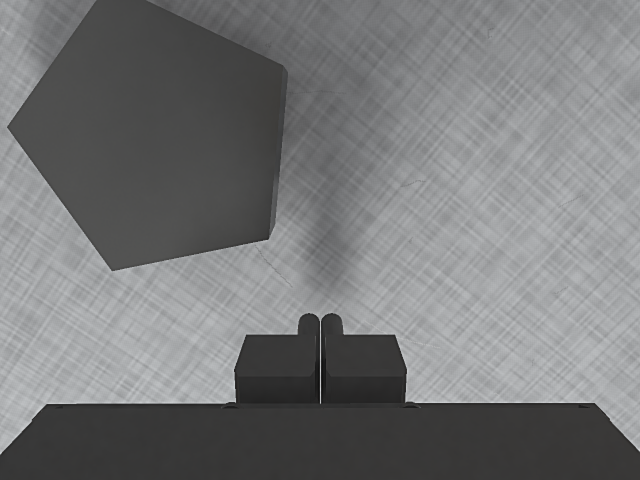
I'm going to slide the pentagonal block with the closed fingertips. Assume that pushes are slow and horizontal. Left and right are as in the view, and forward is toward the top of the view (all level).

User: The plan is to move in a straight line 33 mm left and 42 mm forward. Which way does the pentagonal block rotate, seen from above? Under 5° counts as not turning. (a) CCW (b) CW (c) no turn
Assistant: c
